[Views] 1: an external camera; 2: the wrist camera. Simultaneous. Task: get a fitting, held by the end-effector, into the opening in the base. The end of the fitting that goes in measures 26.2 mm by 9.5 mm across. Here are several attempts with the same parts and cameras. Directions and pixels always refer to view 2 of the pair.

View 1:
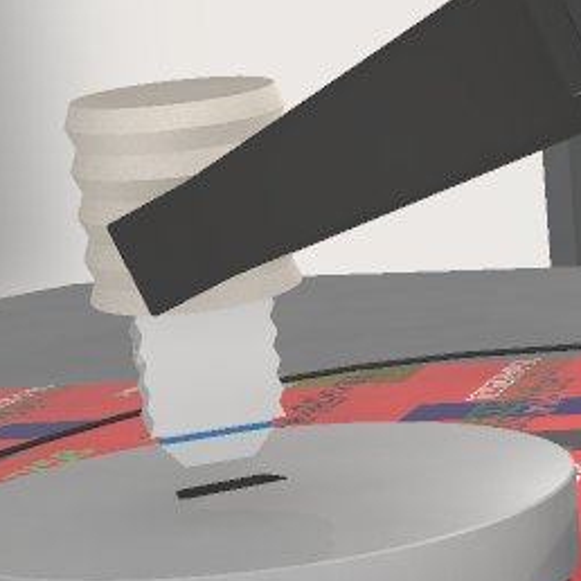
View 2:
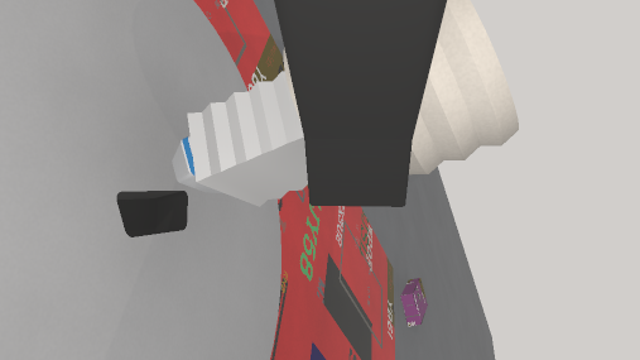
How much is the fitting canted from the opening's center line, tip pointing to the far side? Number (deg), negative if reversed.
-4
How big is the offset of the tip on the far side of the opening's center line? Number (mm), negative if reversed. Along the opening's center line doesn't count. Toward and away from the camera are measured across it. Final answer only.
5.3
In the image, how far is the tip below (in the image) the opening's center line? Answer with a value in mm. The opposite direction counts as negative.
-6.4

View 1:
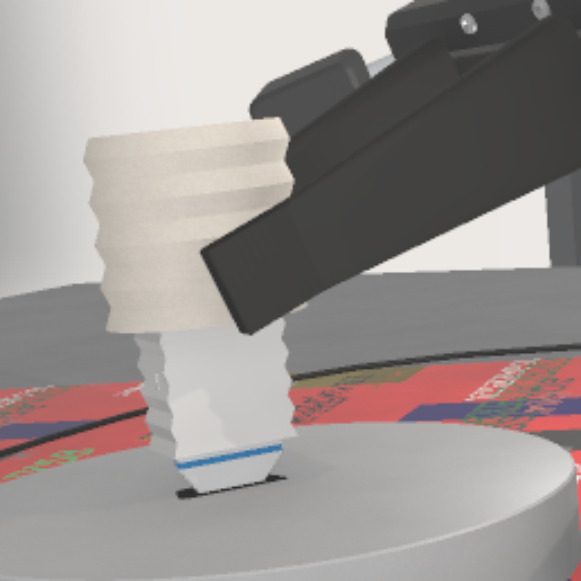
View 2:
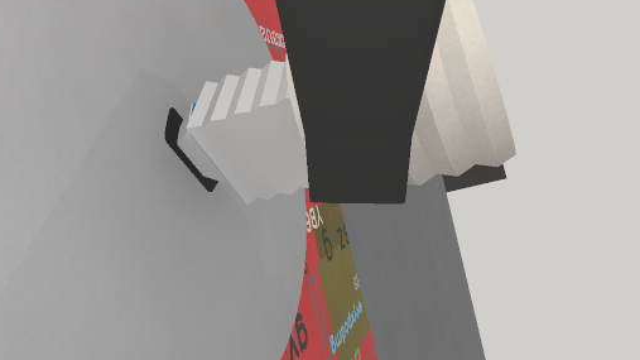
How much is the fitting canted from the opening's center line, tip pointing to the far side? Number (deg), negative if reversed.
0
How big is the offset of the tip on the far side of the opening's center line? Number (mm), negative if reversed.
0.0
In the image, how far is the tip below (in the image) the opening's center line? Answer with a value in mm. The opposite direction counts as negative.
0.0

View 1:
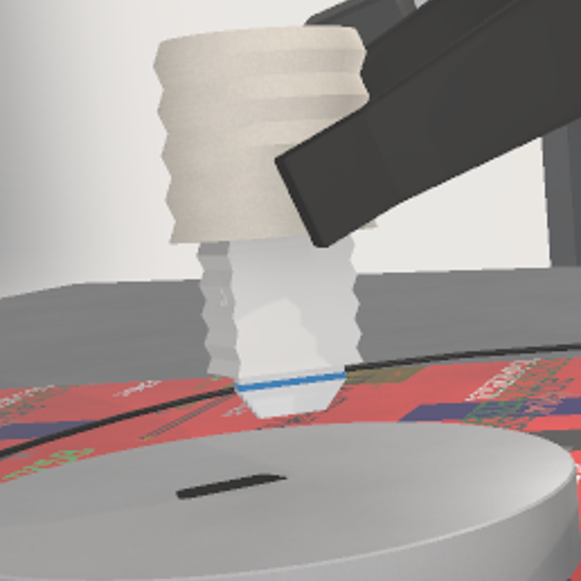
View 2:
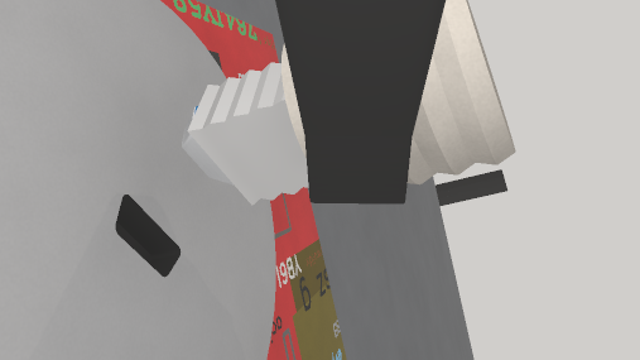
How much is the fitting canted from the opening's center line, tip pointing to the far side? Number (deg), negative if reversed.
3
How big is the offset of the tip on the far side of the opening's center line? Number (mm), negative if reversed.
4.9
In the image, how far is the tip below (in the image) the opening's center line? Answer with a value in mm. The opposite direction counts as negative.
-18.7

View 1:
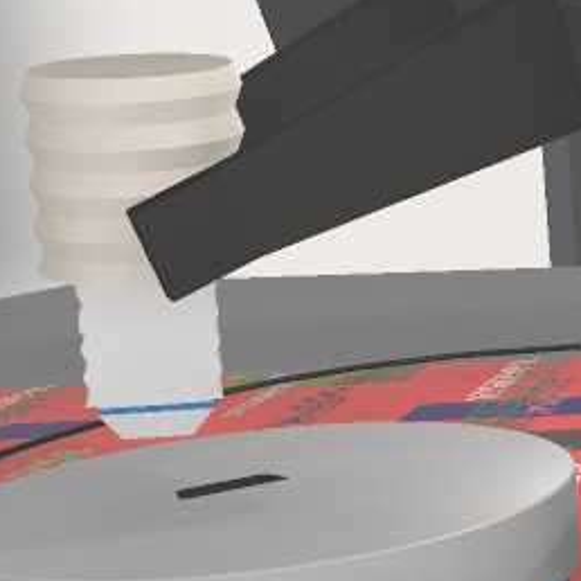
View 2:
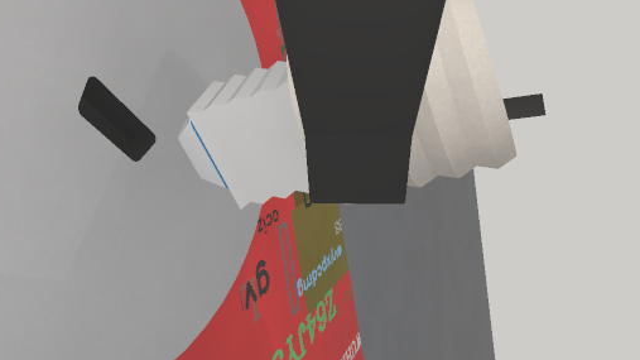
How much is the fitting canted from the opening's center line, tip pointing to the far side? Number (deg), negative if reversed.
-7
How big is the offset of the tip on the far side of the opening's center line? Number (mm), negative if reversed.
10.3
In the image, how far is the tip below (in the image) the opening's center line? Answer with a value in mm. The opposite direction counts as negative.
11.2

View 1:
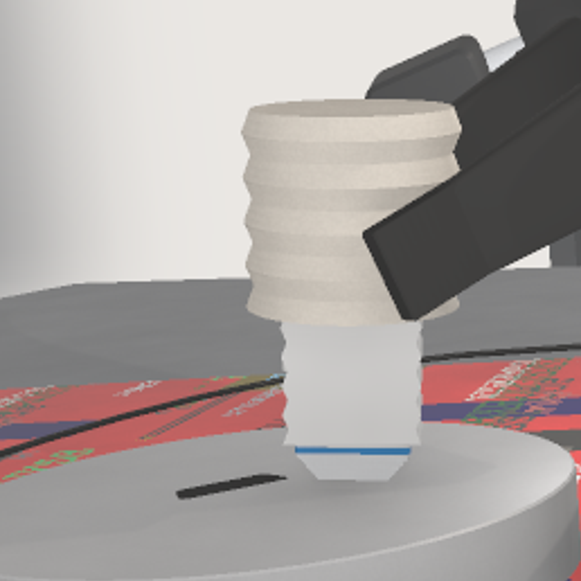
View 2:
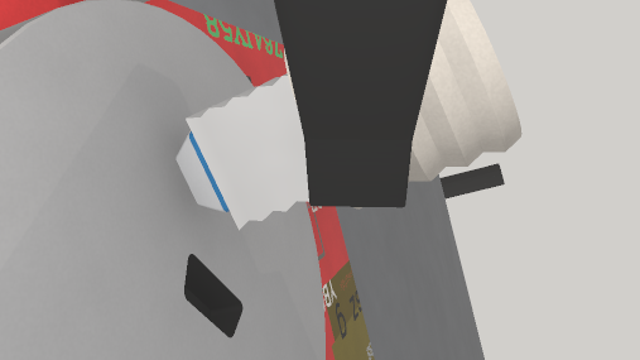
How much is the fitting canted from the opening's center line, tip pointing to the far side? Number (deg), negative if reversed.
-3
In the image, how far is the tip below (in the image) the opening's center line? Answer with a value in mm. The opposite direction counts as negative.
-31.3
